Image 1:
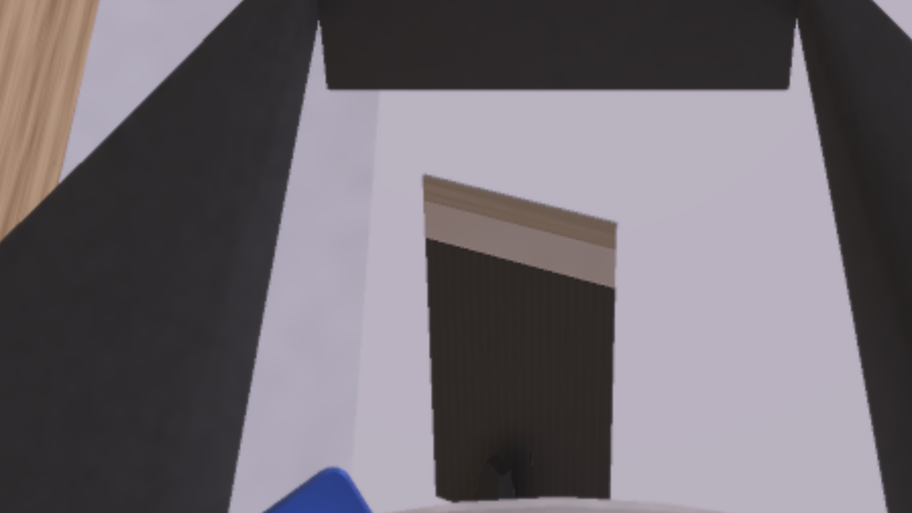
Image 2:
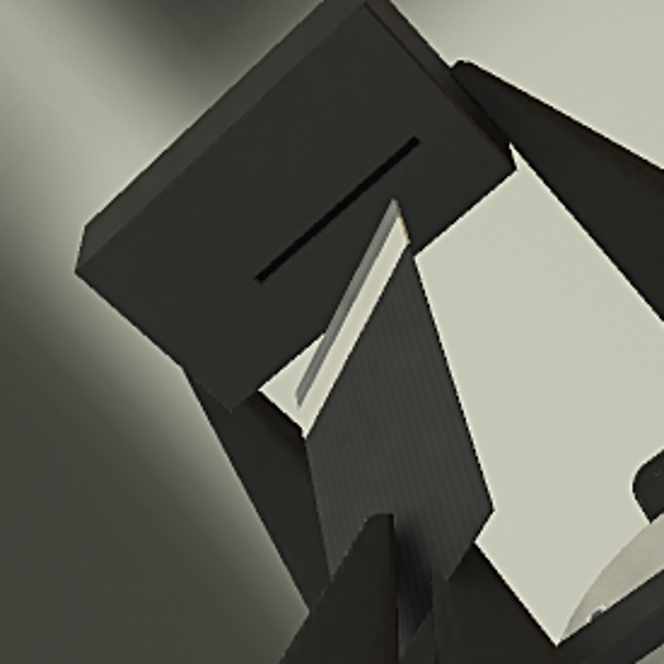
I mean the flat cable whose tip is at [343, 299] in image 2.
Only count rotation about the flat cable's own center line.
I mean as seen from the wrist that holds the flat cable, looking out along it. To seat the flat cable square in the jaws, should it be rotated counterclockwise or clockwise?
Counterclockwise
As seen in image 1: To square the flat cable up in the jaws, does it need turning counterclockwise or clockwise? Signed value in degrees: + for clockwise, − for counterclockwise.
+28.6
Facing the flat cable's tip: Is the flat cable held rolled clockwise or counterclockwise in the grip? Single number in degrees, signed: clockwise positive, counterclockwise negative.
-28.6
